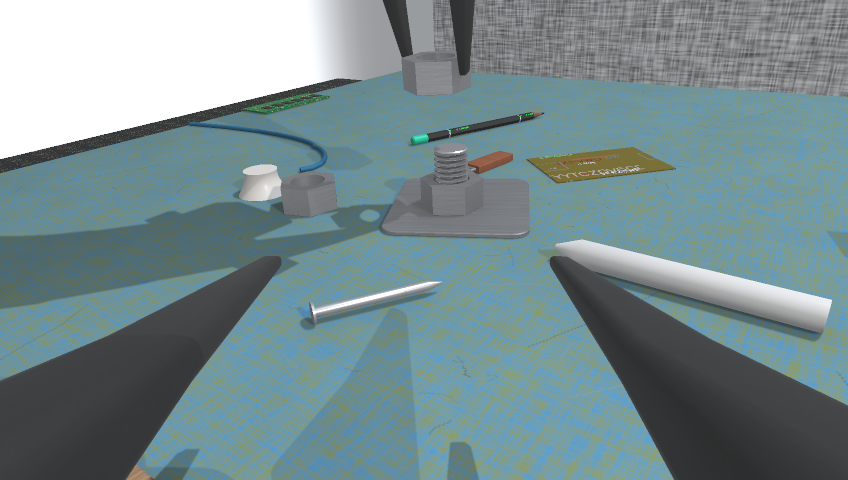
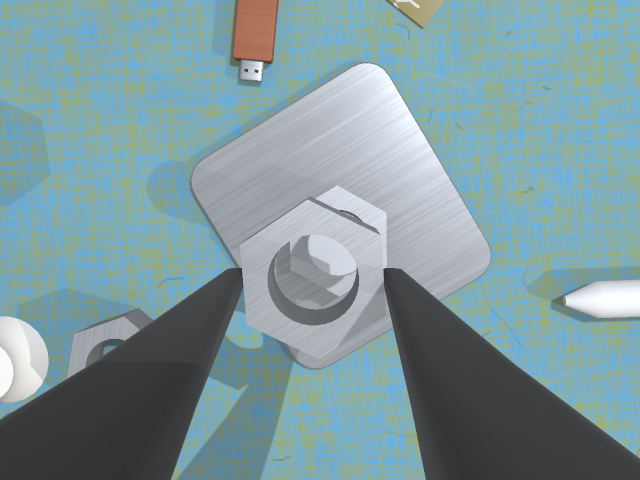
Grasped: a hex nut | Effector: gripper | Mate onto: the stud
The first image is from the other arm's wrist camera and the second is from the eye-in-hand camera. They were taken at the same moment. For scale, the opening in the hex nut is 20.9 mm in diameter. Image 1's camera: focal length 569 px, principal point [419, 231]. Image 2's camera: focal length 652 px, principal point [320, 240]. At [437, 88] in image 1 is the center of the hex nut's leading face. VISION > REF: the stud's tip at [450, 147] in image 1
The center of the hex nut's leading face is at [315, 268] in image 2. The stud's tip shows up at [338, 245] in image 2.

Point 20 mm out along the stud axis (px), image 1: [449, 112]
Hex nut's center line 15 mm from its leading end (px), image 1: [435, 60]
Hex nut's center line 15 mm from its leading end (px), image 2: [313, 279]
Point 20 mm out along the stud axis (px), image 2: [338, 251]
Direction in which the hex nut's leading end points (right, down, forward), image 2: [0.02, -0.11, 0.99]
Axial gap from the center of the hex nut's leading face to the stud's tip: 33.2 mm
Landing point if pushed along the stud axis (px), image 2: [319, 256]
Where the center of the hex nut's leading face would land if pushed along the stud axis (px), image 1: [439, 147]
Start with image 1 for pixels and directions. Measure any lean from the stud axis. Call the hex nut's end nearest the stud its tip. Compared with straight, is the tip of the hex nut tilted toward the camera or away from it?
The tip is tilted 2.1° away from the camera.
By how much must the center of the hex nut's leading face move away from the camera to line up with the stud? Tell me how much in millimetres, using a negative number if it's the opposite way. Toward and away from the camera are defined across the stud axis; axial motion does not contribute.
-1.1
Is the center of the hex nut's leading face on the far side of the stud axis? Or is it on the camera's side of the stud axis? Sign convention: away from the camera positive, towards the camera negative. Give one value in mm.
1.1
